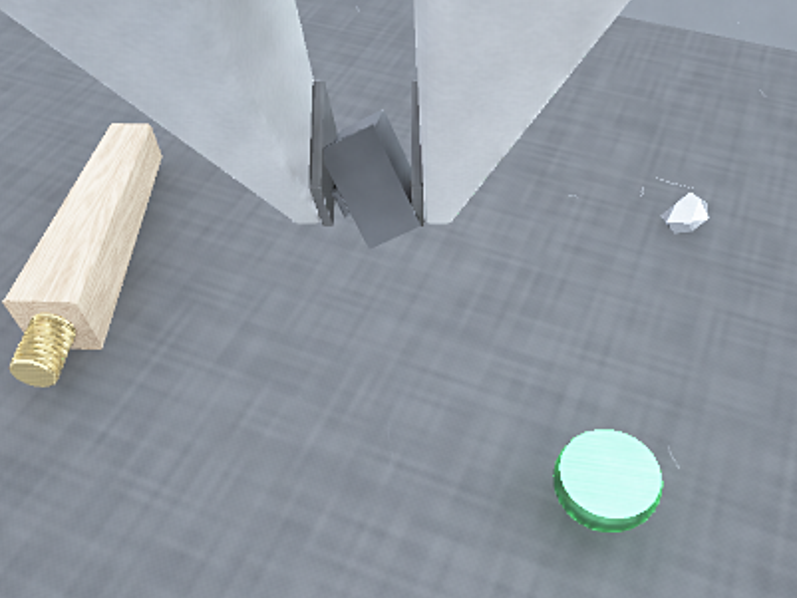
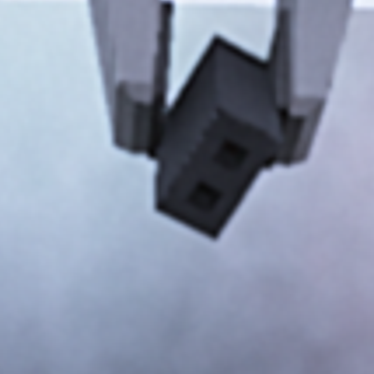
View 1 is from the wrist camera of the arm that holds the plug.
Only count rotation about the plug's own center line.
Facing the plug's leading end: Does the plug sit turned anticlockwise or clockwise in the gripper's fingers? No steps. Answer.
Clockwise
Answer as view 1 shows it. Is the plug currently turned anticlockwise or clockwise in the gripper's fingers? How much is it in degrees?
24.8 degrees anticlockwise
